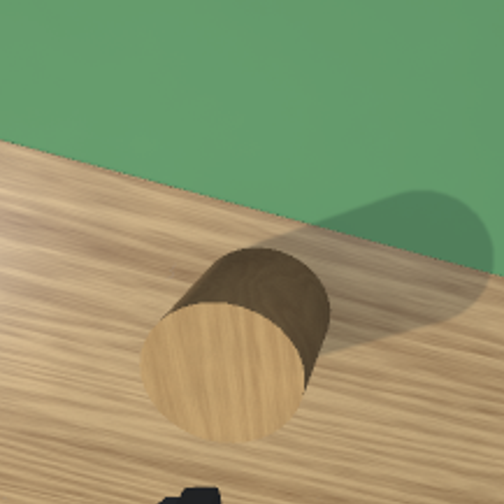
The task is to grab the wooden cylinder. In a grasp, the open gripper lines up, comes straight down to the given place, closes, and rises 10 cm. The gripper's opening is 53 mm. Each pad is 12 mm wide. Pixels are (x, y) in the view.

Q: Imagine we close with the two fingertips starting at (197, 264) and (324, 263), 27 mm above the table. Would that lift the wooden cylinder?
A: No
